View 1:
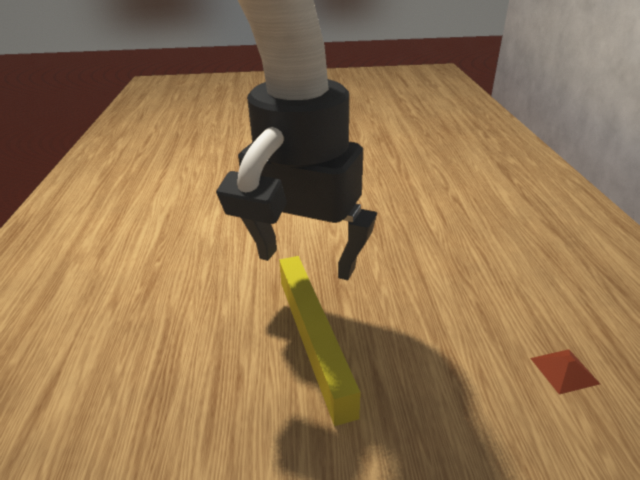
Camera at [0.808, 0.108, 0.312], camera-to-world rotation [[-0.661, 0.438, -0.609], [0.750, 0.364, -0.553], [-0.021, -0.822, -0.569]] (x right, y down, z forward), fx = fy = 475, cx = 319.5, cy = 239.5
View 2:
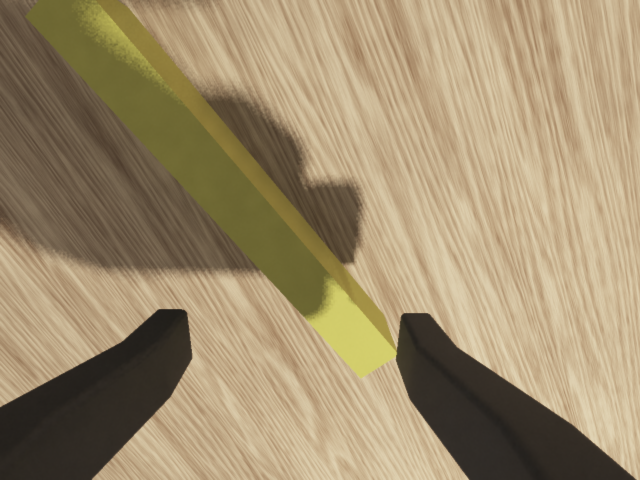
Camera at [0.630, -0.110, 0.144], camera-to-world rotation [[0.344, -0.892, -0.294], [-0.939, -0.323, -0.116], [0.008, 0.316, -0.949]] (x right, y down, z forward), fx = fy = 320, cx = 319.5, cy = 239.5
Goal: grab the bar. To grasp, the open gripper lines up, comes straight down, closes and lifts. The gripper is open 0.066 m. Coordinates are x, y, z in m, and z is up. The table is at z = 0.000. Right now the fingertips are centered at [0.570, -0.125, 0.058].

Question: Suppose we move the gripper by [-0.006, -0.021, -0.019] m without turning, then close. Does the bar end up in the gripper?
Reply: No.
